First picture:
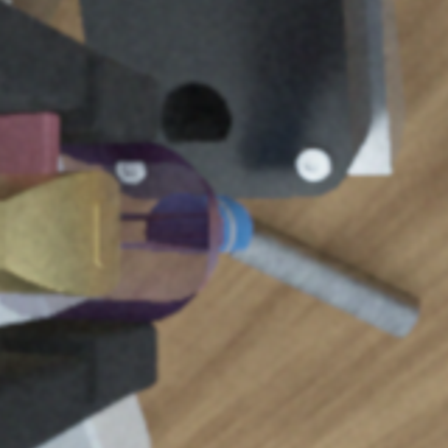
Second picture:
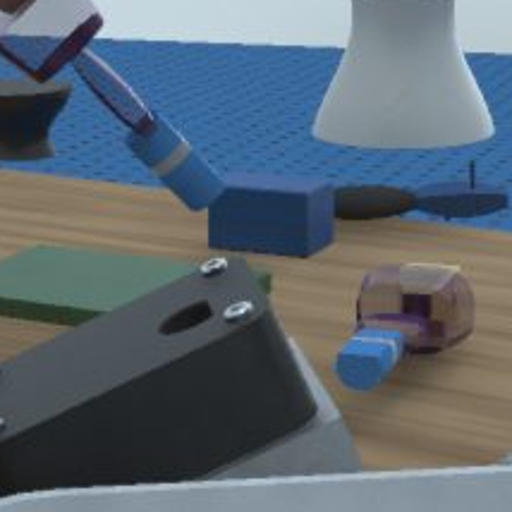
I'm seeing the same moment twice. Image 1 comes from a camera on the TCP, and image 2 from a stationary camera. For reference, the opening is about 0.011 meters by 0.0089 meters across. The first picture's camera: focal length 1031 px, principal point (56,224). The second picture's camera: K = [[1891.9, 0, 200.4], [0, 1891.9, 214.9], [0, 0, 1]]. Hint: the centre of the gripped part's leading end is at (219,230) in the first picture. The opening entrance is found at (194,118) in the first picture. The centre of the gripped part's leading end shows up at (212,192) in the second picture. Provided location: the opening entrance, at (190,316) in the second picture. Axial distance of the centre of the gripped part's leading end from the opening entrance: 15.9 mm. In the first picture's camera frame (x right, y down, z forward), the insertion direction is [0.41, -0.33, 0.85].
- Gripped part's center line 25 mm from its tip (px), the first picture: (157,231)
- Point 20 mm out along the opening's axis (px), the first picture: (151,155)
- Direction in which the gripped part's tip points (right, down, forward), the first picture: [0.44, 0.00, 0.90]
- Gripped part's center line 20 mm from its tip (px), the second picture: (130,109)
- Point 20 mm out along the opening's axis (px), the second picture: (140,211)
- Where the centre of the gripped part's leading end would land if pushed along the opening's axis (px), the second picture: (250,274)
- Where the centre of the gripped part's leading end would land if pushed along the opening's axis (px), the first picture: (247,195)

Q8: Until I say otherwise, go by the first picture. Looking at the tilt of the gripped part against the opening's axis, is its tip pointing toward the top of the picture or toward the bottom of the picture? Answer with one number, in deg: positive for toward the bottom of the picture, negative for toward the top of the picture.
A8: 19

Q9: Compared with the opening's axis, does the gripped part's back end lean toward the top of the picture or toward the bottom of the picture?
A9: Up

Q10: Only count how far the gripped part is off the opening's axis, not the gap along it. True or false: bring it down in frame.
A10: False

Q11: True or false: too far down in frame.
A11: True

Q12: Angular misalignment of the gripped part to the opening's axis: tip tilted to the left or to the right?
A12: Right

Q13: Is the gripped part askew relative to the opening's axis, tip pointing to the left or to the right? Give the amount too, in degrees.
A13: 3° right

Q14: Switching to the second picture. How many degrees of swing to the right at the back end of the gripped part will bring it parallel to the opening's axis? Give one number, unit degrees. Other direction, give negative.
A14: 19

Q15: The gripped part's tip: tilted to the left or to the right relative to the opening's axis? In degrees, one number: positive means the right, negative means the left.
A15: 19

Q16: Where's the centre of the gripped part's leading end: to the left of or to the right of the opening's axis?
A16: Right

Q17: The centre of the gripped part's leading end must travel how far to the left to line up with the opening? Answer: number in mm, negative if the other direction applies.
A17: 12.2
